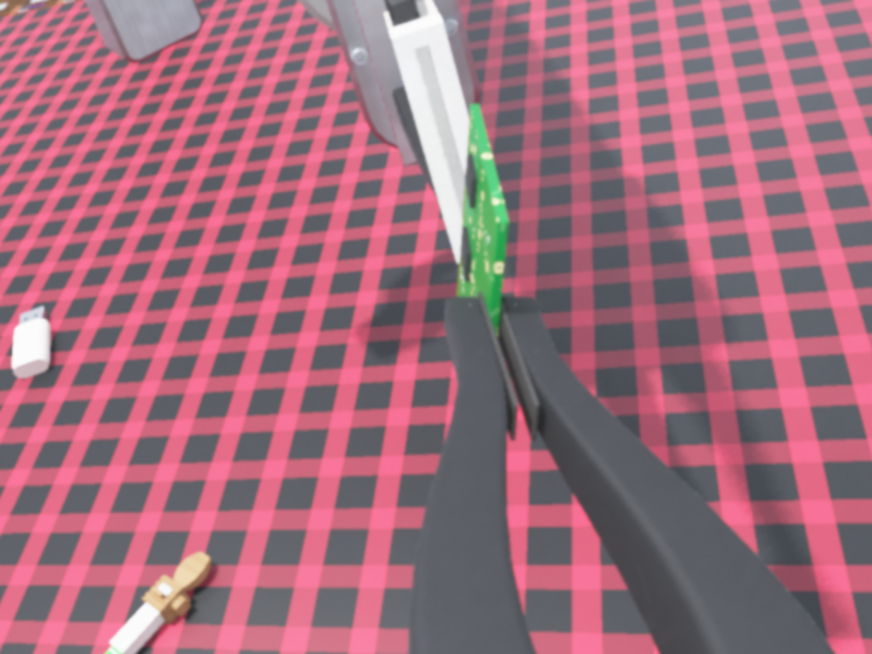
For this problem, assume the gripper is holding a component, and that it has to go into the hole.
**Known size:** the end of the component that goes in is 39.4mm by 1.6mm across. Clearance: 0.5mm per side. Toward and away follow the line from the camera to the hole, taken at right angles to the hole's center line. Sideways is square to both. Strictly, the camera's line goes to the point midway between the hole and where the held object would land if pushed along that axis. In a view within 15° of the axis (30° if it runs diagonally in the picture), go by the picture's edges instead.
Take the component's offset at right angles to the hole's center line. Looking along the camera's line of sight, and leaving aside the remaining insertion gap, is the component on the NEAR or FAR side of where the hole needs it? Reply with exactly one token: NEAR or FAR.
FAR
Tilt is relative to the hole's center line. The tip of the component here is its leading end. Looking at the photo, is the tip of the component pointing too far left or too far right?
It's pointing too far right.
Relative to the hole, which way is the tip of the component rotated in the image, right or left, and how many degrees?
Right, 4.2 degrees
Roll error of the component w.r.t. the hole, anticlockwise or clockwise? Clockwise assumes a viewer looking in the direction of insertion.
Clockwise
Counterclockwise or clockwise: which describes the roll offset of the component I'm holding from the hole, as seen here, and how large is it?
Clockwise, 17.4°.
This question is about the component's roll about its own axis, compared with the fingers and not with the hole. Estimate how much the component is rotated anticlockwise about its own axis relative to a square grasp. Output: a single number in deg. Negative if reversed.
0.1
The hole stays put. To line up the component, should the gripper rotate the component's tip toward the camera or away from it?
Rotate the tip 2.6° away from the camera.
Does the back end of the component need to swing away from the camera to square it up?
No
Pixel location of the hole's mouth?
(450, 149)
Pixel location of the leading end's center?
(467, 203)
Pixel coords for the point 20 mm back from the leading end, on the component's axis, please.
(476, 255)
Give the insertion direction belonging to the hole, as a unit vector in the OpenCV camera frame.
[0.00, -0.45, 0.89]
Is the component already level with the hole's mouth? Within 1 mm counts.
No
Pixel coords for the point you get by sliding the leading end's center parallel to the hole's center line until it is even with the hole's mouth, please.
(462, 191)
